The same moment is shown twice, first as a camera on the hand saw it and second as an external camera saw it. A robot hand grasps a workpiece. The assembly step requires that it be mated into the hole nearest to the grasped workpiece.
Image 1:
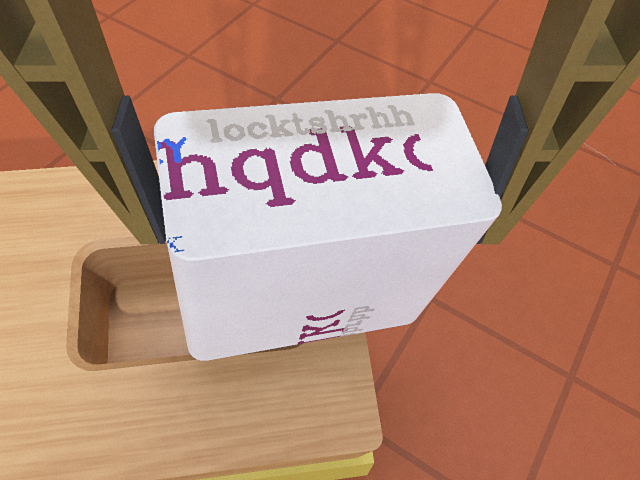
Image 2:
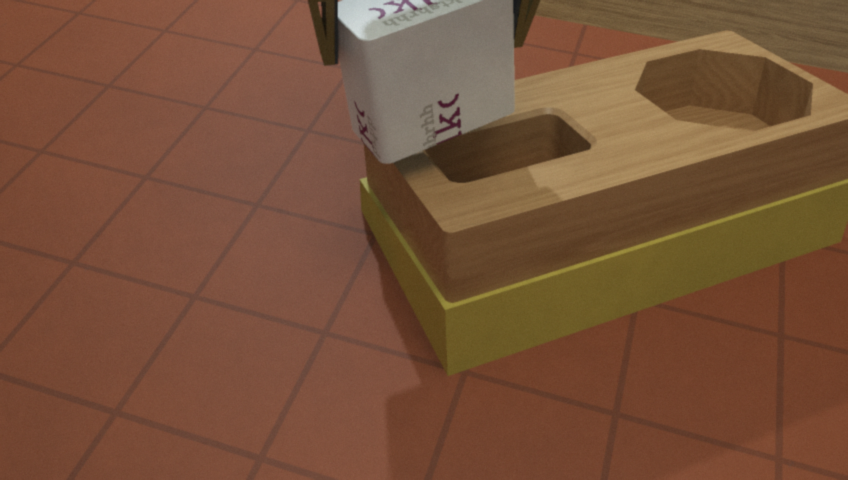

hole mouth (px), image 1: (192, 292)
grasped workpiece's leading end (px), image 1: (298, 286)
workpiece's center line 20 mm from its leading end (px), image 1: (309, 246)
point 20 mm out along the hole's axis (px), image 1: (179, 263)
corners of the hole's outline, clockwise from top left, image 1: (80, 247), (295, 228), (309, 339), (73, 365)
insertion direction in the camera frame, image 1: [-0.06, 0.42, 0.91]
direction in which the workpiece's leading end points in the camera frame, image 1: [-0.14, 0.49, 0.86]
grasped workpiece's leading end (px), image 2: (433, 119)
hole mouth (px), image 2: (507, 142)
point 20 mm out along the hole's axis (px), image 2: (509, 94)
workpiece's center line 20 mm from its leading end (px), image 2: (428, 71)
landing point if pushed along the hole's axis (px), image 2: (434, 151)
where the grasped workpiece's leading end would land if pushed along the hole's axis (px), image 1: (297, 304)
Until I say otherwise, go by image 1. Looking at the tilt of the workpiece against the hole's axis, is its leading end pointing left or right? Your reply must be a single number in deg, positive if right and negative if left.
-6
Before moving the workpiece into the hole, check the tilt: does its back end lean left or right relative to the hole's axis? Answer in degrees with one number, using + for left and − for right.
-6
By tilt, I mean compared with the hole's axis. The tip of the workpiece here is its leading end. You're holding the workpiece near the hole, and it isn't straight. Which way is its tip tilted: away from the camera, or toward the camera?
toward
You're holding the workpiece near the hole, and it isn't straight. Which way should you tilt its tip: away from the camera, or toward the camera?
away
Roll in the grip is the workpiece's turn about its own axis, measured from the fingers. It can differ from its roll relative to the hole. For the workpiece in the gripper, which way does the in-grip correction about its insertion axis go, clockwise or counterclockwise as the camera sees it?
clockwise
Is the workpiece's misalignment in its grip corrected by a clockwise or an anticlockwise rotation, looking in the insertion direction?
Clockwise
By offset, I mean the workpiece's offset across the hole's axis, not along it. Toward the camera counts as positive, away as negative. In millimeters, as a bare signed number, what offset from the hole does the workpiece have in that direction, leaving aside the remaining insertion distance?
9.1
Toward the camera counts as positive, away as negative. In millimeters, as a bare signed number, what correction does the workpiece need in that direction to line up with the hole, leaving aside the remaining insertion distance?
-9.1
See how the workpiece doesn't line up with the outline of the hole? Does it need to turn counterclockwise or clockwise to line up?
clockwise
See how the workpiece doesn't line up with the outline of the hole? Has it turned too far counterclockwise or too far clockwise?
counterclockwise
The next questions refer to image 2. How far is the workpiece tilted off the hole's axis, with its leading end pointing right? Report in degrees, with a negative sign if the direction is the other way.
3
